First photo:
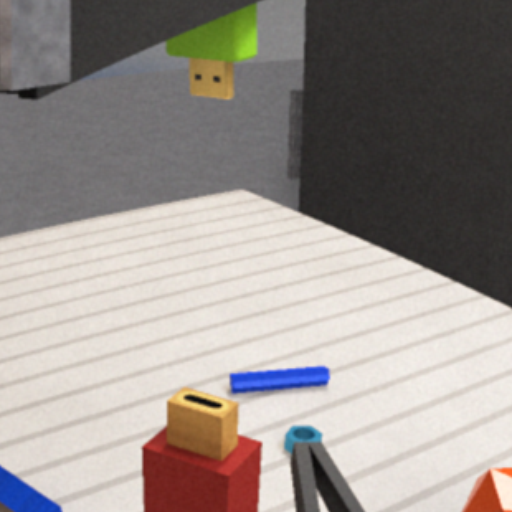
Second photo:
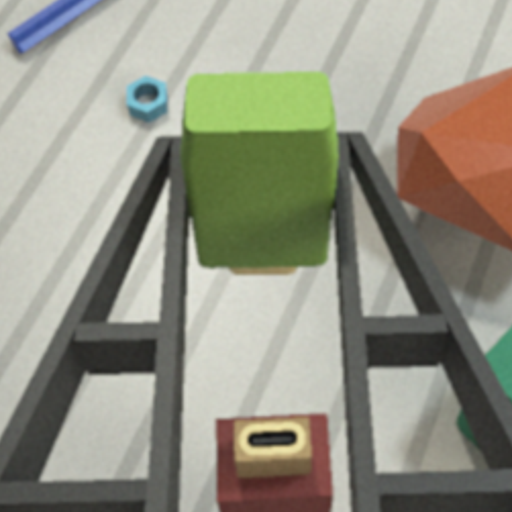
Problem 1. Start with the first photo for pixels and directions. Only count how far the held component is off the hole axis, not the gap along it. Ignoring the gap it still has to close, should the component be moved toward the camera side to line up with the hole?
Yes
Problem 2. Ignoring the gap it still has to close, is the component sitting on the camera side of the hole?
No
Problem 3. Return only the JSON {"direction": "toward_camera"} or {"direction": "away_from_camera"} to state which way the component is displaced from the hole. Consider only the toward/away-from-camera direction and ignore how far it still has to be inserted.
{"direction": "away_from_camera"}
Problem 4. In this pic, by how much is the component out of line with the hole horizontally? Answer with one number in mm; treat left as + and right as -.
-1.2 mm
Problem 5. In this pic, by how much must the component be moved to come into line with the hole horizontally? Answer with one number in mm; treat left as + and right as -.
+1.2 mm
